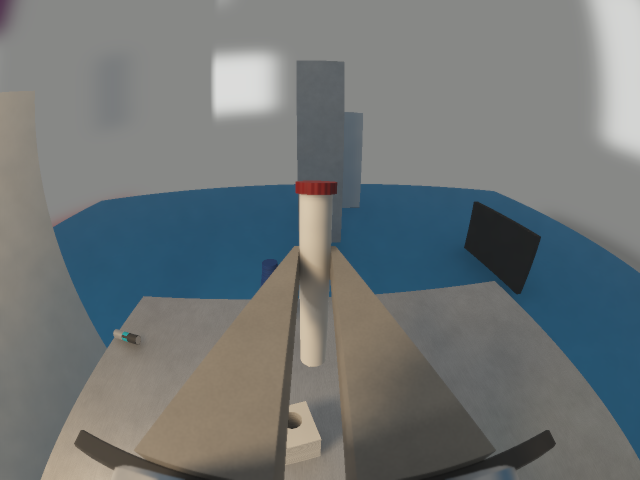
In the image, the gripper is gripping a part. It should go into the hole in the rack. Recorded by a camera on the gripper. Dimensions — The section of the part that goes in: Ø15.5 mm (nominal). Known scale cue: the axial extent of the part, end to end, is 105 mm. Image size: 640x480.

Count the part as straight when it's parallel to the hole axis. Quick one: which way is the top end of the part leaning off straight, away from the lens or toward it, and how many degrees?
Away from the lens, 8°
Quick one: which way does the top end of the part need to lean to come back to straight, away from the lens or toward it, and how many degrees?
Toward the lens, 8°
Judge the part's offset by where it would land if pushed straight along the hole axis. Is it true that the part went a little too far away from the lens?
Yes
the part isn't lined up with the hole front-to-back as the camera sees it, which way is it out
back, away from the camera
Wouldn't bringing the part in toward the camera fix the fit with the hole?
Yes
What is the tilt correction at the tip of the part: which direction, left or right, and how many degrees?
Right, 2°
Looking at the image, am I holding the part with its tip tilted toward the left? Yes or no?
Yes
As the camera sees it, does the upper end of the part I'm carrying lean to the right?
Yes
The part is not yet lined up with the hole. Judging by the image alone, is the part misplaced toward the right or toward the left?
Toward the right
